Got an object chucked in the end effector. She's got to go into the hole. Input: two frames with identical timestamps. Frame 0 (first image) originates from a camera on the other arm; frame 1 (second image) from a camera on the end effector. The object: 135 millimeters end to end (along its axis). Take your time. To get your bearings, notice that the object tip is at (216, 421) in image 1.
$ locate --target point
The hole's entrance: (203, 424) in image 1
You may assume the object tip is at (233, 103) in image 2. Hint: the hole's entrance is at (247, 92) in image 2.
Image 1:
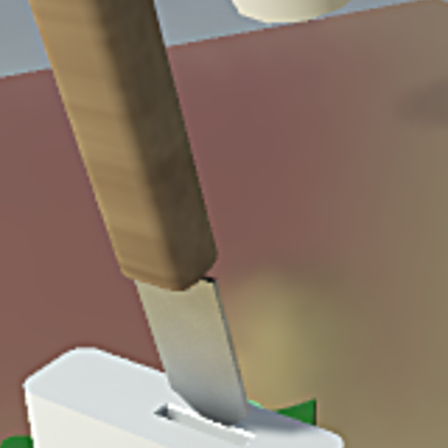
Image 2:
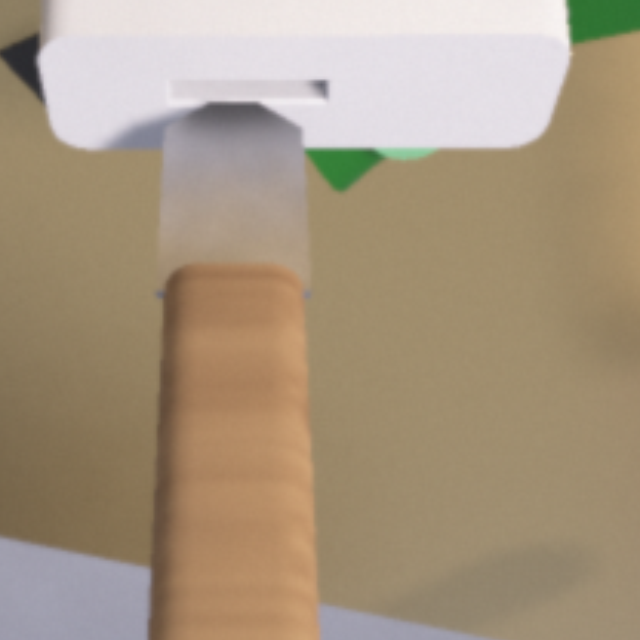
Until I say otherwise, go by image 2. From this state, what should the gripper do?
Tilt the object's rear end 17° away from the camera, pivoting on its tip. Move the object 2.3 mm right and 2.2 mm toward the camera. Then push it straight in.
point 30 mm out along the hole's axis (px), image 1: (197, 312)
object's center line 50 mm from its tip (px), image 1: (168, 260)
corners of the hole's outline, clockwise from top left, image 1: (156, 412), (167, 404), (252, 435), (241, 444)
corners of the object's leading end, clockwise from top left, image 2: (209, 101), (257, 101), (257, 105), (209, 105)
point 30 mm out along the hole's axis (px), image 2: (249, 248)
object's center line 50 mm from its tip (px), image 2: (233, 304)
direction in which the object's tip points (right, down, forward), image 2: [0.00, -0.82, 0.57]
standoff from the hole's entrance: 0.2 mm
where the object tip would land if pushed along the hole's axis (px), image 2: (233, 102)
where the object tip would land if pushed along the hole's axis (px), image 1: (216, 422)
